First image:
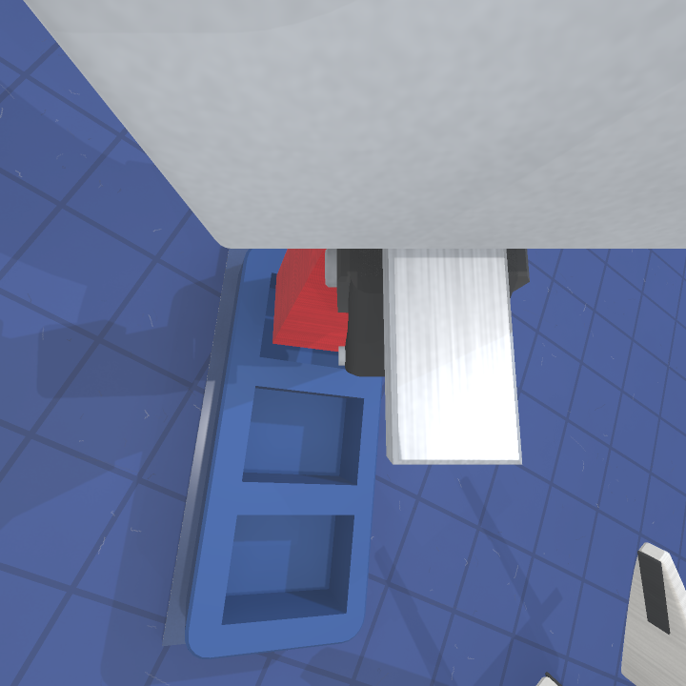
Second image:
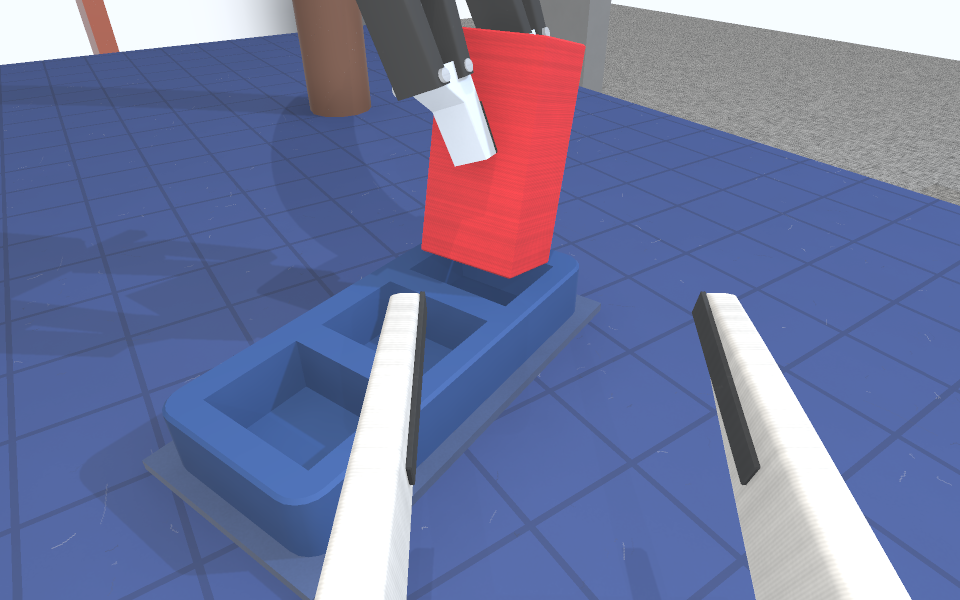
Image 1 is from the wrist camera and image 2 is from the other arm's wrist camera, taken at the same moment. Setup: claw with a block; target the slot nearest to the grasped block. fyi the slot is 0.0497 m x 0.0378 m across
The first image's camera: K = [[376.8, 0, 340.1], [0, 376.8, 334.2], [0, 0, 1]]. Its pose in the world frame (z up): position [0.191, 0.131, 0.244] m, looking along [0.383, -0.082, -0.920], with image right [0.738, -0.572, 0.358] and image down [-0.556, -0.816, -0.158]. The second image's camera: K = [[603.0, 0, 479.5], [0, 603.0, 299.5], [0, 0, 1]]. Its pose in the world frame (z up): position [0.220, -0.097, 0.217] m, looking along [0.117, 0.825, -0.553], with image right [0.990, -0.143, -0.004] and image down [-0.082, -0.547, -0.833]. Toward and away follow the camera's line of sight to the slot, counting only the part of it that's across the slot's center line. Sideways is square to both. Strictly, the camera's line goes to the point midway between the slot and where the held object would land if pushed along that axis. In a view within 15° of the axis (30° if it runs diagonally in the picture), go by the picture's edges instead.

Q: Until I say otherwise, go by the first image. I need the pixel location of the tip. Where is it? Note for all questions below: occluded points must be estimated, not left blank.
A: (324, 316)
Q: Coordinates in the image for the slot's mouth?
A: (320, 323)
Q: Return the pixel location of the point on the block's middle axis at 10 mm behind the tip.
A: (331, 306)
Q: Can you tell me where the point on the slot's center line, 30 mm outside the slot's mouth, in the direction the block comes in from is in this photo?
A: (344, 309)
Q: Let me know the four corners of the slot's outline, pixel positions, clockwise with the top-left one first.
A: (271, 272), (372, 294), (366, 372), (259, 356)
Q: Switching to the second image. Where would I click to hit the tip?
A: (485, 256)
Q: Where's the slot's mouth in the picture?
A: (481, 267)
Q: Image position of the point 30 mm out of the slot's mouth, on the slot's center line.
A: (481, 203)
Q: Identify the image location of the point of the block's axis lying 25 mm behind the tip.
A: (492, 199)
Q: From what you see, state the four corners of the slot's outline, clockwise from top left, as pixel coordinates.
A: (409, 269), (461, 235), (553, 266), (505, 306)
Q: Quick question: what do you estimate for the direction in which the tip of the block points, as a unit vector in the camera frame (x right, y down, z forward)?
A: [-0.12, 0.92, 0.37]
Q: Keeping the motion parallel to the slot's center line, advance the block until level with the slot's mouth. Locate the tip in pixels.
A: (485, 265)
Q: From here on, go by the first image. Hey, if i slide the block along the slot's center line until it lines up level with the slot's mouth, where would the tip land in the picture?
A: (321, 318)
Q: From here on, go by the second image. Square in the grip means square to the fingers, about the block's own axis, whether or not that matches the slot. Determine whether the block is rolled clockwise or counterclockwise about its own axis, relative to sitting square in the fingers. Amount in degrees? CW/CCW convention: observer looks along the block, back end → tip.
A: 5 degrees clockwise
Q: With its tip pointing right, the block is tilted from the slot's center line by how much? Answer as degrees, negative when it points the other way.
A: -7
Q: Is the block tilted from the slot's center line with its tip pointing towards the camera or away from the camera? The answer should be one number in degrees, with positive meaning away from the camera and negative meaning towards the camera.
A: -12
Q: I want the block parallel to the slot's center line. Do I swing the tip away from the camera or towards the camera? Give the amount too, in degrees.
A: 12 degrees away
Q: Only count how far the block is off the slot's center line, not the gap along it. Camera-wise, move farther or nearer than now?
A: Nearer
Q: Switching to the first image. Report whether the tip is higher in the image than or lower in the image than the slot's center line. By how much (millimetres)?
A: 2 mm higher
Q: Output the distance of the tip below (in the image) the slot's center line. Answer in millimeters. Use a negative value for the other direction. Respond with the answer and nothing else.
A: -2
